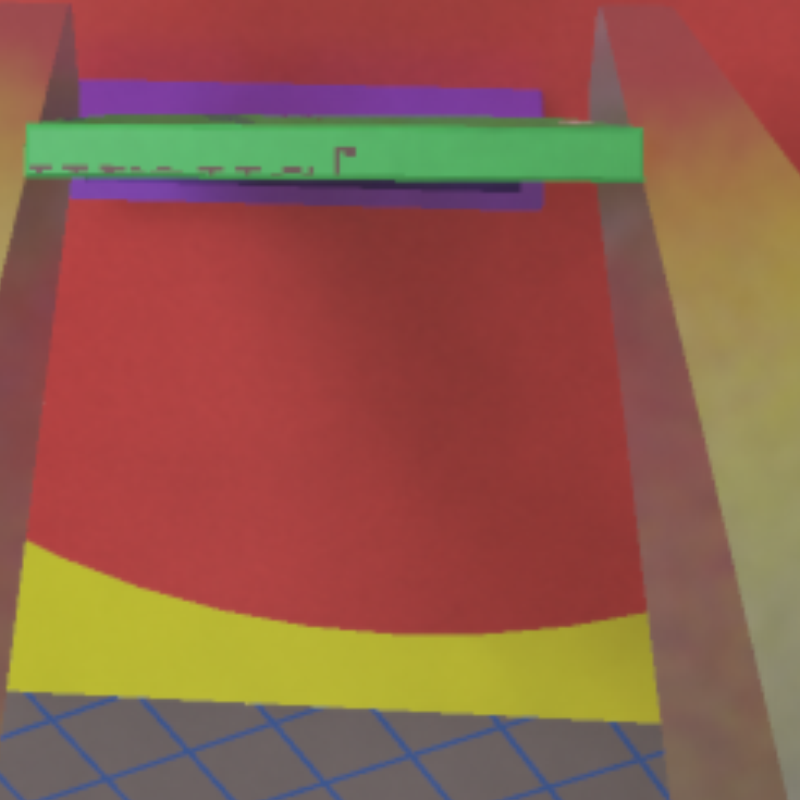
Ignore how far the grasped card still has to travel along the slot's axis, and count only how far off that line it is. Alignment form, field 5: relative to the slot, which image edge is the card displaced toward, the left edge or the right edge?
Right edge

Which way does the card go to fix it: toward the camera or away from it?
Away from the camera, 3.4 mm.

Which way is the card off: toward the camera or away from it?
Toward the camera, 3.4 mm.

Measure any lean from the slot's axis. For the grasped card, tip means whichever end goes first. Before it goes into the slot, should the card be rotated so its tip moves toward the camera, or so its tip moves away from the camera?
It should be rotated so its tip moves toward the camera.

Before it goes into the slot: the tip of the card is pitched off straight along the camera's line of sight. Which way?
Away from the lens
